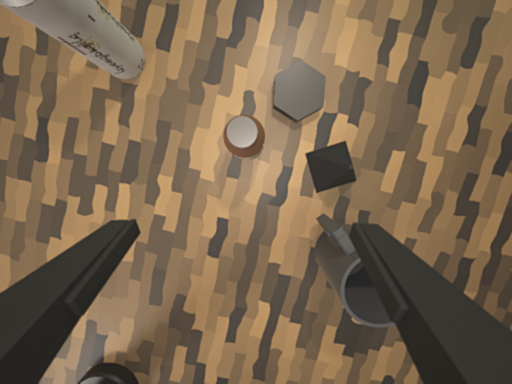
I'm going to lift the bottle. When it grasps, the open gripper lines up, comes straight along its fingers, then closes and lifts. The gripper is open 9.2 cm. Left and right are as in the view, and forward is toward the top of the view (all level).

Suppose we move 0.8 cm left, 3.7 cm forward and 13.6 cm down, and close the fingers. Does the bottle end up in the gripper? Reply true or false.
false

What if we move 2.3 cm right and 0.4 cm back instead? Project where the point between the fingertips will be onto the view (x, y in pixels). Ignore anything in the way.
(296, 236)

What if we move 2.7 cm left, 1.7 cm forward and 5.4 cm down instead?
(209, 180)

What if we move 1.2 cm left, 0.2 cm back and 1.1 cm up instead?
(211, 239)

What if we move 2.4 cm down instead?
(246, 215)
